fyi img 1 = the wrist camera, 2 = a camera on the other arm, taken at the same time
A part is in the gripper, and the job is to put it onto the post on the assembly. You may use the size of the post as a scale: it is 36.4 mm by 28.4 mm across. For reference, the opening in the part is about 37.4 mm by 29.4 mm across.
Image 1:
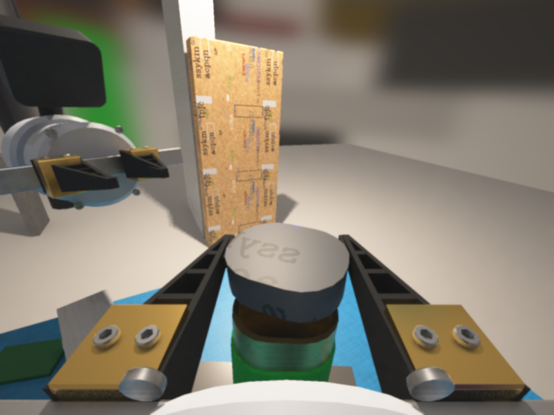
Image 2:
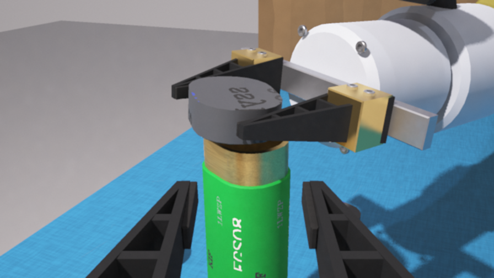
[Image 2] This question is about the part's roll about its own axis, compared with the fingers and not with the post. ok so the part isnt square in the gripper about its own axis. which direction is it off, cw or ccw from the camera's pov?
cw
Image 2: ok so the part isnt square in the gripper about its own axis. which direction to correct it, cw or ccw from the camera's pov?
ccw
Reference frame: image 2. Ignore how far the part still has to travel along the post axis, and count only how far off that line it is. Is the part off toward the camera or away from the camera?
toward the camera
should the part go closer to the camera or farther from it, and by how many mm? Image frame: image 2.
farther from the camera, 3.6 mm
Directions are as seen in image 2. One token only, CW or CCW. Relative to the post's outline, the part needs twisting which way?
CCW
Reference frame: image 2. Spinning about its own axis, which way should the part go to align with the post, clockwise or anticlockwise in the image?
It should go anticlockwise.
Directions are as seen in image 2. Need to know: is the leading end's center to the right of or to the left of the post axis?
left
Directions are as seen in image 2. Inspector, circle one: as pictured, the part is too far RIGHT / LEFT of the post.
Left
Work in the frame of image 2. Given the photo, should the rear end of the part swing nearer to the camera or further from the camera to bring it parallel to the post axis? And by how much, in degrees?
1.1° further
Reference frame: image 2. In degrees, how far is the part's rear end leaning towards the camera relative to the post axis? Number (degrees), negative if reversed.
1.1
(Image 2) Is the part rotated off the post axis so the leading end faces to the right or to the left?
left
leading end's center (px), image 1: (286, 278)
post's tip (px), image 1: (285, 305)
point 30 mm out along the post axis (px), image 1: (291, 230)
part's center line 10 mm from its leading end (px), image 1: (286, 256)
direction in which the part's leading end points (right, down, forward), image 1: [0.00, 0.88, 0.47]
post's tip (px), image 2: (245, 135)
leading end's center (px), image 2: (232, 123)
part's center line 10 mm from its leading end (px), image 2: (234, 98)
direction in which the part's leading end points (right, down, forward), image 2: [-0.07, 0.92, 0.39]
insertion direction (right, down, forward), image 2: [0.01, 0.93, 0.37]
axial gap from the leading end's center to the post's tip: 6.7 mm
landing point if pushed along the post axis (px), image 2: (233, 139)
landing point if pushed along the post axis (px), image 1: (285, 292)
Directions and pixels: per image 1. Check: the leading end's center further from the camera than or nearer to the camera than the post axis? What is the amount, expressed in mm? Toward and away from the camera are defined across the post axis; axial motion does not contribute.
6.0 mm further
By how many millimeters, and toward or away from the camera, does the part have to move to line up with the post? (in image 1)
6.0 mm toward the camera.
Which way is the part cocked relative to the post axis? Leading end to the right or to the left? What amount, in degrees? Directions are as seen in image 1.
3.3° right
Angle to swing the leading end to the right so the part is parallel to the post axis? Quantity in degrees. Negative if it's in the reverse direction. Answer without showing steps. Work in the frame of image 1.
-3.3
